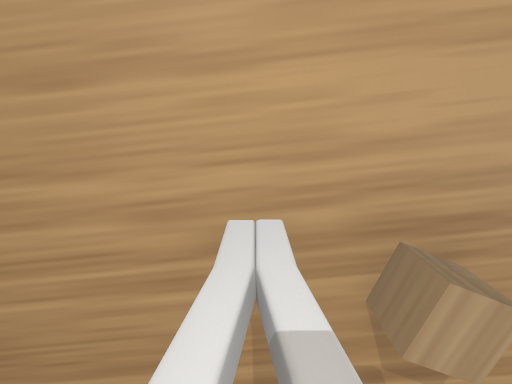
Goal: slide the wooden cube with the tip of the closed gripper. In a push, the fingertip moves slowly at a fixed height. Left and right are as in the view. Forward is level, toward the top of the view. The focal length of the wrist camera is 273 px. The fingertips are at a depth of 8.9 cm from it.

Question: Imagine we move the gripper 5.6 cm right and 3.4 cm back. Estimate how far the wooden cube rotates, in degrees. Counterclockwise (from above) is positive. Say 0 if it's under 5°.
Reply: 59
